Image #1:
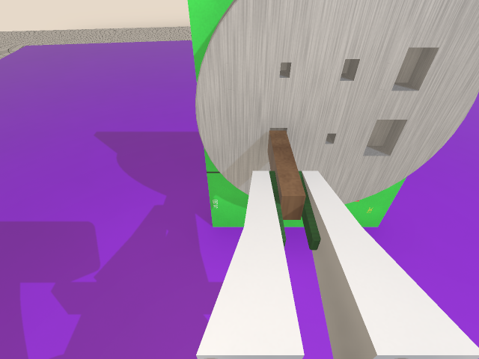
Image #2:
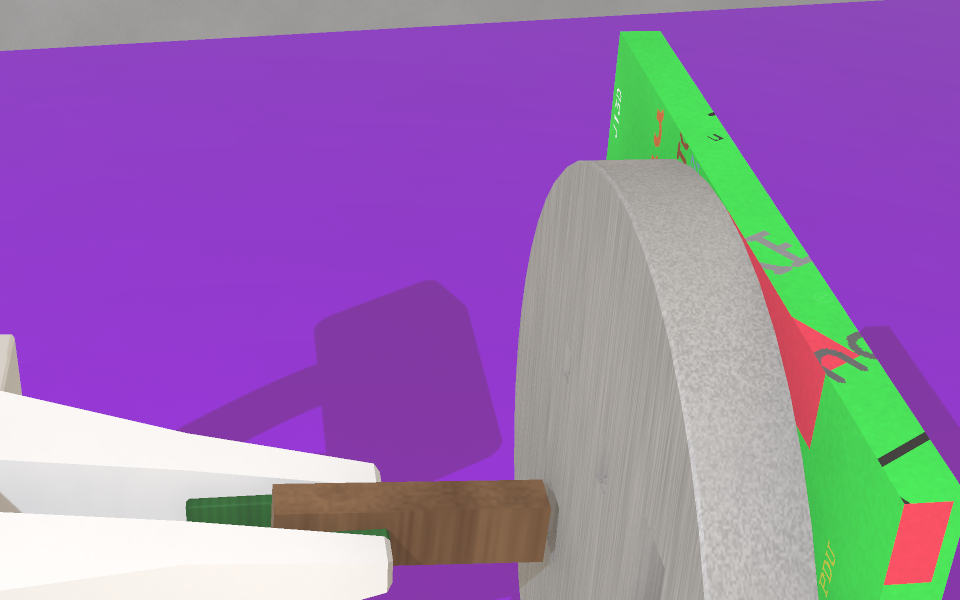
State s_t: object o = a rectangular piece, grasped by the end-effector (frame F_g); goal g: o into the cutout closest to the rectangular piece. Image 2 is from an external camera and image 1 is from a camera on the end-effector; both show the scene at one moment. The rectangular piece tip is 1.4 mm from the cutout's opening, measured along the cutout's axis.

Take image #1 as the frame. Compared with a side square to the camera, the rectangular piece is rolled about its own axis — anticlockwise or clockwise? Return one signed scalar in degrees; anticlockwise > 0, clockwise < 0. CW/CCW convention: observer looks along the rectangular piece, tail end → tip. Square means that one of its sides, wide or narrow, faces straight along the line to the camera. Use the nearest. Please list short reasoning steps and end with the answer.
Across its tip, its midline runs from [268, 141] to [284, 141]
Square to the camera, that would run from [268, 143] to [284, 139]
So it's rolled about 16° clockwise
Answer: -16
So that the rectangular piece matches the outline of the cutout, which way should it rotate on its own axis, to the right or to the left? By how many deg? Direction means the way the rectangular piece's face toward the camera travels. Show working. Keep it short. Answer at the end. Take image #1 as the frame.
Across its tip, its midline runs from [268, 141] to [284, 141]
Matched to the cutout, that would run from [268, 141] to [284, 141]
So it's rolled about 0°
Answer: 0°
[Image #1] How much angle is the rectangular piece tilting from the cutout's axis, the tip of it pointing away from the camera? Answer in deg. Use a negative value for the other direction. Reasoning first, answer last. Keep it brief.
If it were straight, the rectangular piece would be seen about 34° from end-on
It's seen about 31° from end-on
Its tail end leans 34 - 31 = 3° nearer to the camera, so its tip points further from the camera
Answer: 3
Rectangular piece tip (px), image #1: [276, 141]
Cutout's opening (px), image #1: [277, 138]
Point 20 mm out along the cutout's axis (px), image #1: [282, 164]
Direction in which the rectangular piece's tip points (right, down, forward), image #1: [0.00, -0.62, 0.78]
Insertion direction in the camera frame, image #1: [0.00, -0.66, 0.75]
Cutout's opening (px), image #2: [551, 520]
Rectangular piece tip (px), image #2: [542, 520]
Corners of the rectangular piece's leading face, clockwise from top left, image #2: [542, 479], [551, 509], [542, 561], [534, 531]
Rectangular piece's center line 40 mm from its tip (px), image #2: [303, 525]
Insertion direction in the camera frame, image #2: [0.99, -0.03, 0.15]
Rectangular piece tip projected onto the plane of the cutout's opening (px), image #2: [550, 520]
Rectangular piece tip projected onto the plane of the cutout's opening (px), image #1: [276, 139]
